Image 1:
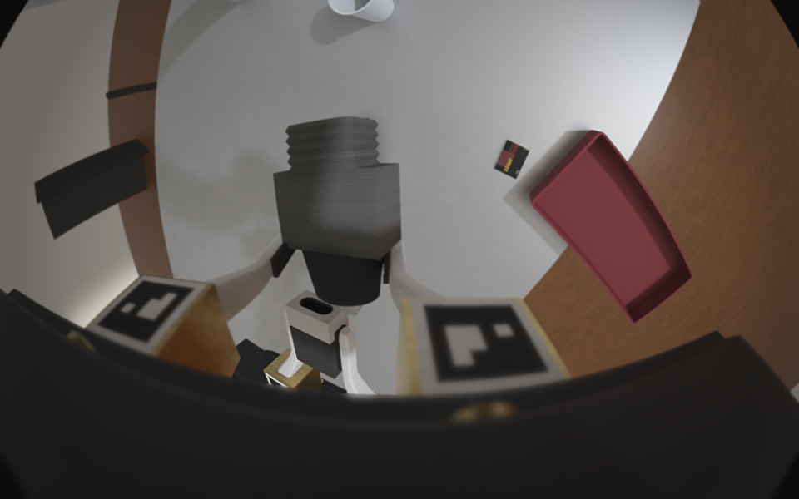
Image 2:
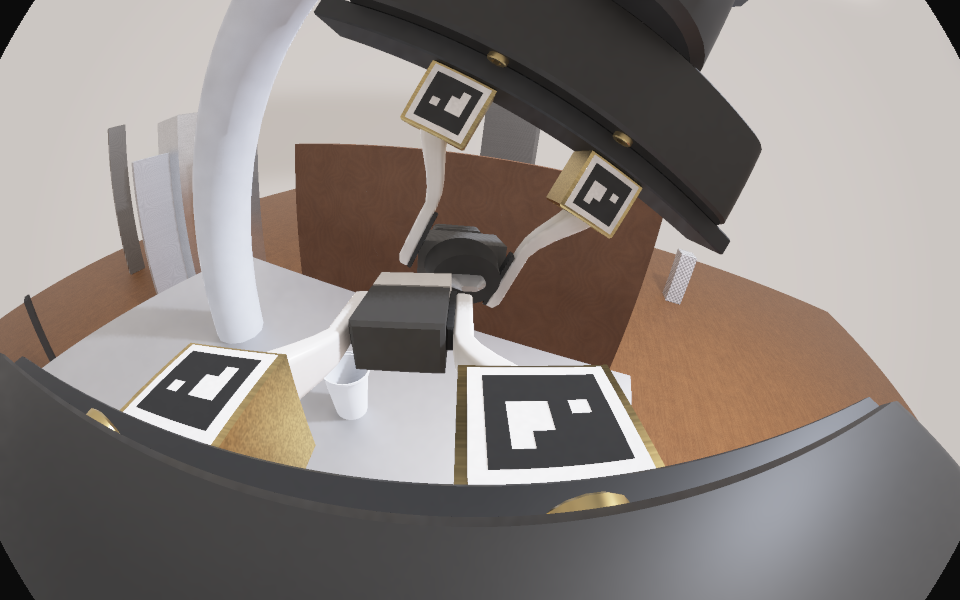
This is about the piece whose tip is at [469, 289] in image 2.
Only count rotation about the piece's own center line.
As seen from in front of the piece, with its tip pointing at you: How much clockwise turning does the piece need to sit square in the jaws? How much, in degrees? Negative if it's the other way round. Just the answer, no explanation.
22
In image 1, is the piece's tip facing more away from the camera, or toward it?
Away
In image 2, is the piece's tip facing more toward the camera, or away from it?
Toward
